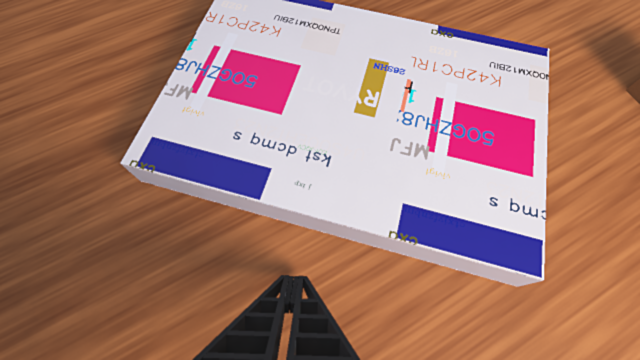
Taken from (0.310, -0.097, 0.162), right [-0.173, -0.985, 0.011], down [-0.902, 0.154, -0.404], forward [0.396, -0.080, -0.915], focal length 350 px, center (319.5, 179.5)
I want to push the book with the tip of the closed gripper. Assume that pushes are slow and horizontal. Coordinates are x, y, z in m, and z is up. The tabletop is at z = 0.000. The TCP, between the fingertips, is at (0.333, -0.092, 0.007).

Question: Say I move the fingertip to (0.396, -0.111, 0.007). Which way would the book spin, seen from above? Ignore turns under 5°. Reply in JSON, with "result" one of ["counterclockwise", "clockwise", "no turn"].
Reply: {"result": "clockwise"}

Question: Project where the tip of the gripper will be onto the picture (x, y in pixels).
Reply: (314, 145)

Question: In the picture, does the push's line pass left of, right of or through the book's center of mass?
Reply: Left of it

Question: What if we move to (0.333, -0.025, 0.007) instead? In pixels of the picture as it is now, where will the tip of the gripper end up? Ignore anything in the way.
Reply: (133, 308)
